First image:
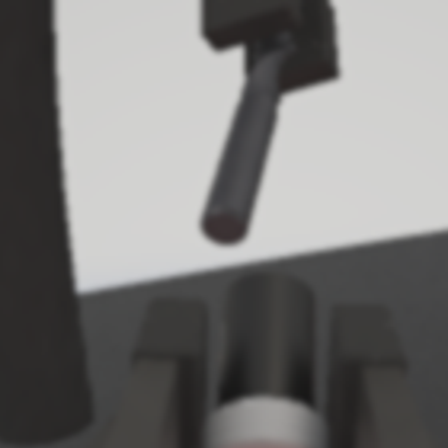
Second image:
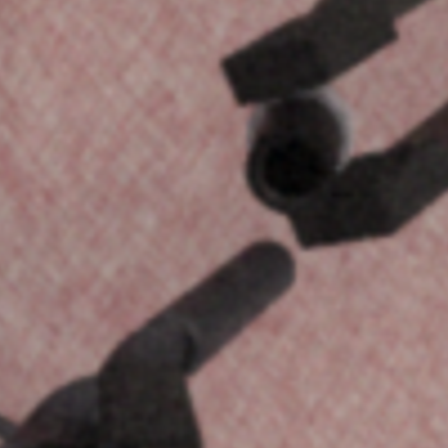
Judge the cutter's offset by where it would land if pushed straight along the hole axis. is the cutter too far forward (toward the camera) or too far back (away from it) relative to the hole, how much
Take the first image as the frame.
too far back, 4.4 mm
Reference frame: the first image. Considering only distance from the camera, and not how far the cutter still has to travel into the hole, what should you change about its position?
Move it closer to the camera
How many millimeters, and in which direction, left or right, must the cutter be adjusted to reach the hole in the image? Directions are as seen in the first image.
6.2 mm, right
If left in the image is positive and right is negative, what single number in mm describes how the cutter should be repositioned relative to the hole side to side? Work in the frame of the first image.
-6.2 mm
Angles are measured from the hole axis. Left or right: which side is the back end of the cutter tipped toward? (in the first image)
Right
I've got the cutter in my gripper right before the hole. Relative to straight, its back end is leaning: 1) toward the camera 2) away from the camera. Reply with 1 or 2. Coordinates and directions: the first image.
2
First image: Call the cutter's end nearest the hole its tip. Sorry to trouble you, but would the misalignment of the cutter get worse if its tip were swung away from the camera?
No
